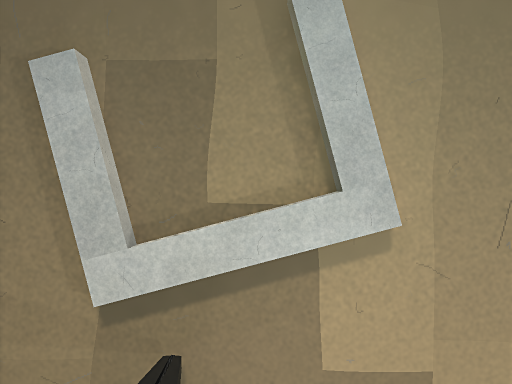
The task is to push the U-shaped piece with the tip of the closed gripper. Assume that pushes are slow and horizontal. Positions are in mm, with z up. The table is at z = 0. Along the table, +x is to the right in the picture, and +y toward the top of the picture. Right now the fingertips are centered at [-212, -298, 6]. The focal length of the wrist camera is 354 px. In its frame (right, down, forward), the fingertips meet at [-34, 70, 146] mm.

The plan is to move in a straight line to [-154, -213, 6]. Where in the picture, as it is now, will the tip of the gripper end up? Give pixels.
[315, 155]

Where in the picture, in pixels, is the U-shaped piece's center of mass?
[223, 174]

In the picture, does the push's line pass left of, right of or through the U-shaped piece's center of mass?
Right of it

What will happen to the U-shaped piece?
It slides, and turns counterclockwise by about 20° (seen from above).

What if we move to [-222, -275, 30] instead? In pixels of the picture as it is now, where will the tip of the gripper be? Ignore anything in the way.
[129, 328]
